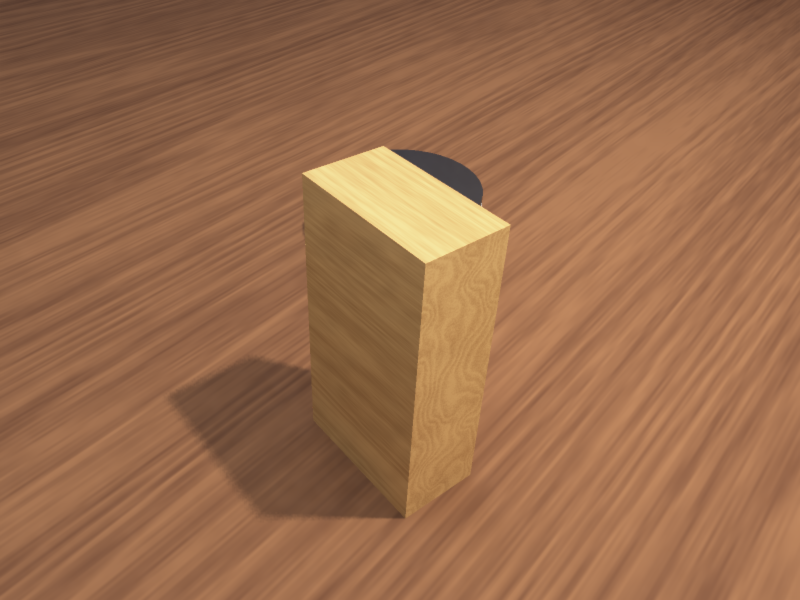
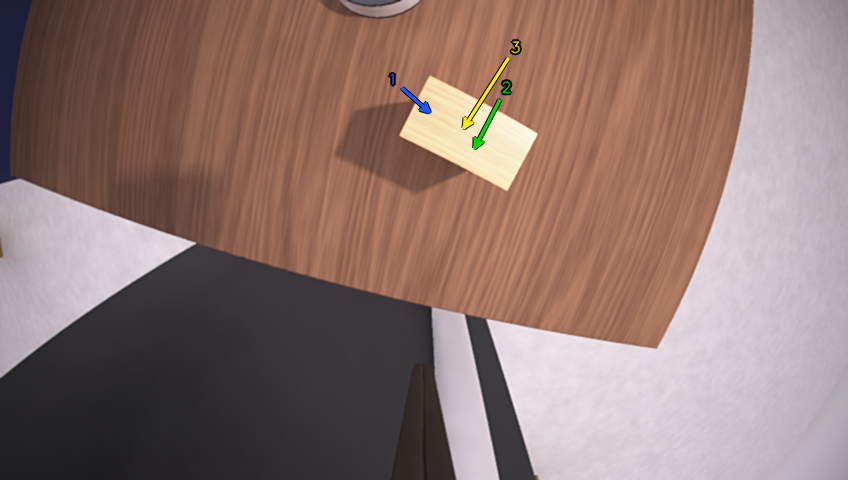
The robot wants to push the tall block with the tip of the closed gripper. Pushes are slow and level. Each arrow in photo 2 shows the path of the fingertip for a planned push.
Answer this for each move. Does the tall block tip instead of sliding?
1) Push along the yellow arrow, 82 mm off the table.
Yes.
